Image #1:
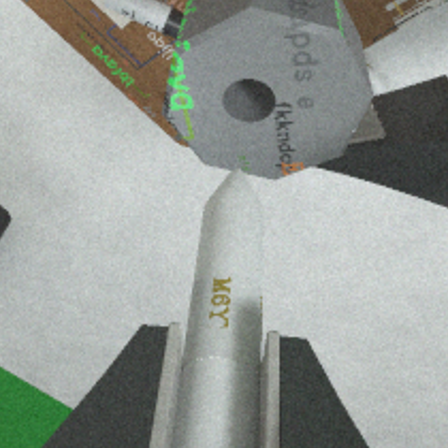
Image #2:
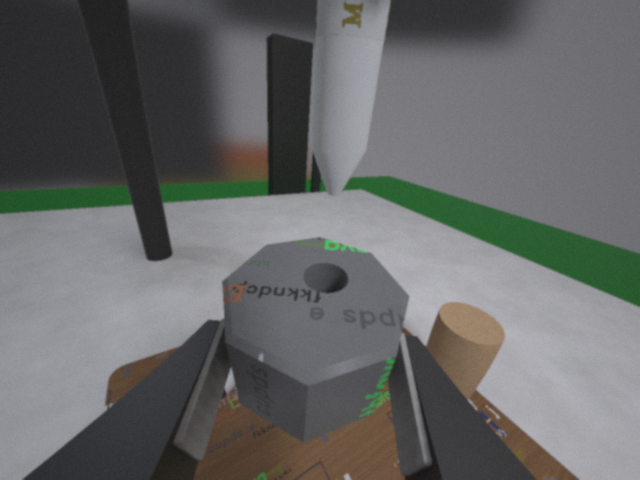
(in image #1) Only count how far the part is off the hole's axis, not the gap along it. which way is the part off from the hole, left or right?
left
